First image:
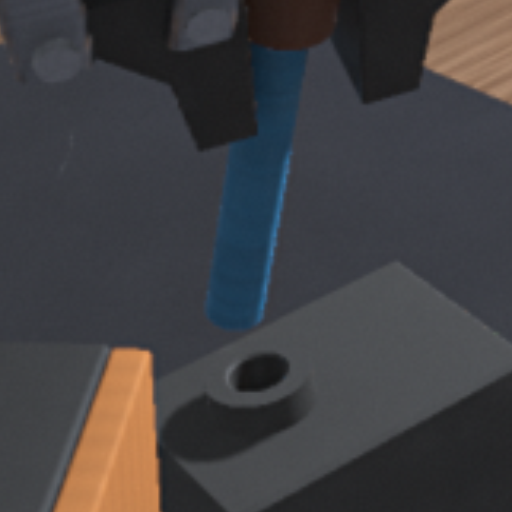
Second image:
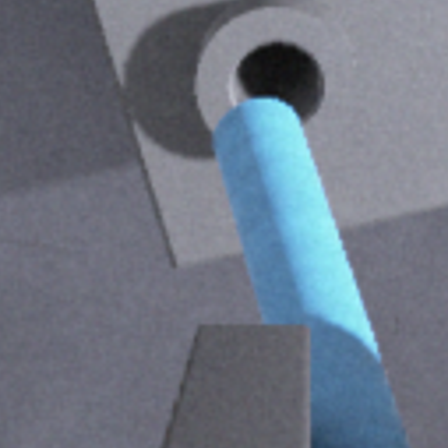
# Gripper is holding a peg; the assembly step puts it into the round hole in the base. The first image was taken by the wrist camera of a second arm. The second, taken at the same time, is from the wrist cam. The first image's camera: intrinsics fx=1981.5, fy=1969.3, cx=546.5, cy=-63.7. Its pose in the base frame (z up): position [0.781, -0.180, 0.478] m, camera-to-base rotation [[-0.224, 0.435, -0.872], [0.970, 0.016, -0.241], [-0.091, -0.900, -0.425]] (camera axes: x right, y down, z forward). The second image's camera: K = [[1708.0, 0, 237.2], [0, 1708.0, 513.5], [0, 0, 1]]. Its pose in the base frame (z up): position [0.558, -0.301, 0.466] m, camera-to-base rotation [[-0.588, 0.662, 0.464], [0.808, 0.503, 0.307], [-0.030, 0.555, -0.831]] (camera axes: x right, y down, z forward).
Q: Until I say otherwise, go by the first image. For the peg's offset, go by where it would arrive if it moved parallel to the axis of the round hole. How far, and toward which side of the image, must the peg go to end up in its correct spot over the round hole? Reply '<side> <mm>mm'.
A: right 1.4mm

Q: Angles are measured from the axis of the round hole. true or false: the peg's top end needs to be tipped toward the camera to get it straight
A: false

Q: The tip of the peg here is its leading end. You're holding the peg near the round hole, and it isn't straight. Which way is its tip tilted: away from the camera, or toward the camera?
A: away

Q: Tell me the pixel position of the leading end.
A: [233, 309]

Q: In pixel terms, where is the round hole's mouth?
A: [257, 371]

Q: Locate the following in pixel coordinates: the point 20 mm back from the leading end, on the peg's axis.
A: [253, 188]

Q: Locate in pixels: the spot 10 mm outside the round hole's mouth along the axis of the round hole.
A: [244, 305]

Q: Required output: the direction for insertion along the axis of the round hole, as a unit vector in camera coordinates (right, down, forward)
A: [0.09, 0.90, 0.43]

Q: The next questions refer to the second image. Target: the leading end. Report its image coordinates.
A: [256, 136]

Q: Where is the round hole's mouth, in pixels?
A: [276, 87]

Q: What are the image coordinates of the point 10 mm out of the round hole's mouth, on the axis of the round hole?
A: [275, 131]

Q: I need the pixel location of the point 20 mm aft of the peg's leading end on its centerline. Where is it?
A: [309, 303]

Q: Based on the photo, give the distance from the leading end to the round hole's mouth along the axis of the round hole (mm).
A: 10.2

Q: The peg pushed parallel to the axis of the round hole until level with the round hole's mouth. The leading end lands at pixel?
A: [259, 90]

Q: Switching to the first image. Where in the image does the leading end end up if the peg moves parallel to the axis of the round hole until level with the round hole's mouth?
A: [246, 377]

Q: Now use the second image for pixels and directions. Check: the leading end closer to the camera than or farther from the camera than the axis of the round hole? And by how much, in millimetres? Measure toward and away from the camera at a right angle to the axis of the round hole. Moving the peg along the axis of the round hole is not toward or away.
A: 0.4 mm farther
